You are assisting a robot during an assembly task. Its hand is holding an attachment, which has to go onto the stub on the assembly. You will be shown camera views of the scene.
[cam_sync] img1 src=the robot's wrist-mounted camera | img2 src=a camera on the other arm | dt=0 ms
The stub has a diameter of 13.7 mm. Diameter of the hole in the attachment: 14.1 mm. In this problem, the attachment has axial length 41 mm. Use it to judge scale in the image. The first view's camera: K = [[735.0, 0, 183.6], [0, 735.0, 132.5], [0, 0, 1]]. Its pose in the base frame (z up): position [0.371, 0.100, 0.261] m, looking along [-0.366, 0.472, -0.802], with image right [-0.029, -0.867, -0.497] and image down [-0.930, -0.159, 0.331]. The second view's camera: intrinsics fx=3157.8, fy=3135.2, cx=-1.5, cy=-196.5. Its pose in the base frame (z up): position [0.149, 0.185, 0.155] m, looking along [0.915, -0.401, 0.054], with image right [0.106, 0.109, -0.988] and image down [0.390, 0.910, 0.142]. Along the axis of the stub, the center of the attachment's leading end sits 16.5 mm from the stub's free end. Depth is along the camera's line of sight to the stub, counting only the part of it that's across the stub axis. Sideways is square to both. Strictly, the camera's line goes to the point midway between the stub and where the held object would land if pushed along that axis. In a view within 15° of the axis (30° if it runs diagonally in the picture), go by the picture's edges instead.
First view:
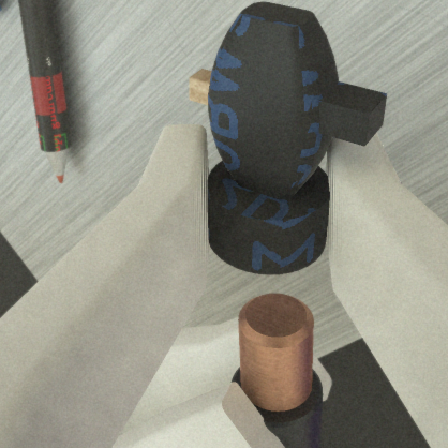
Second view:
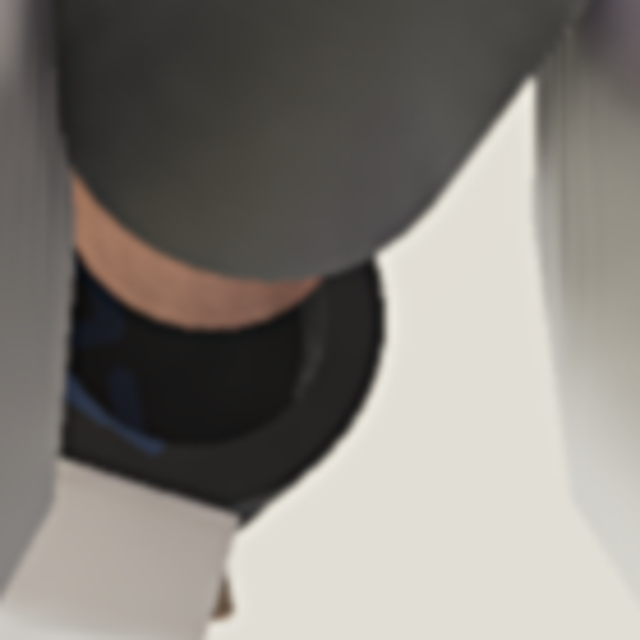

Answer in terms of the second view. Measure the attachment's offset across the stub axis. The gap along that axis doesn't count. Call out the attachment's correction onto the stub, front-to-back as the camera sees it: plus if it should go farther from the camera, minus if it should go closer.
+1.2 mm
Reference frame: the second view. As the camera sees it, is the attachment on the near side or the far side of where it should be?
the near side
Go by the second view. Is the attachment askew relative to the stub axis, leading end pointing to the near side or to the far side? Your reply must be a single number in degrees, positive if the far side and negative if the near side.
-2.9
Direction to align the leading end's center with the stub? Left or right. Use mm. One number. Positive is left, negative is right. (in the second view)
2.0
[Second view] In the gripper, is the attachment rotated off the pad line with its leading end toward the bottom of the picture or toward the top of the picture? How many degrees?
down, 2.9°
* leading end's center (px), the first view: [266, 236]
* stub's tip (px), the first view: [275, 314]
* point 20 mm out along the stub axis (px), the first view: [275, 227]
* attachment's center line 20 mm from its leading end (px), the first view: [271, 137]
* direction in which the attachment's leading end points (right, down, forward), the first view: [0.02, 0.86, 0.51]
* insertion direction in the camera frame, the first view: [0.07, 0.86, 0.51]
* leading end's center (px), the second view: [190, 308]
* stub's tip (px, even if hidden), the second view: [203, 189]
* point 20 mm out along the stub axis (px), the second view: [158, 284]
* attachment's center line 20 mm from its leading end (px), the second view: [157, 367]
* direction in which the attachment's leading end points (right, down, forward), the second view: [0.04, -0.32, -0.95]
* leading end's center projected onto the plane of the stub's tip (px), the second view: [231, 231]
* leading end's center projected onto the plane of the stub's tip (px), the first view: [267, 307]
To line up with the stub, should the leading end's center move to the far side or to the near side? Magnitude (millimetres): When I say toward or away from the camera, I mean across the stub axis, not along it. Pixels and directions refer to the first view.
near side, 1.8 mm
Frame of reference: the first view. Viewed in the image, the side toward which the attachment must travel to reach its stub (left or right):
Right
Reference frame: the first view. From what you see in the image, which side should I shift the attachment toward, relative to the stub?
The right
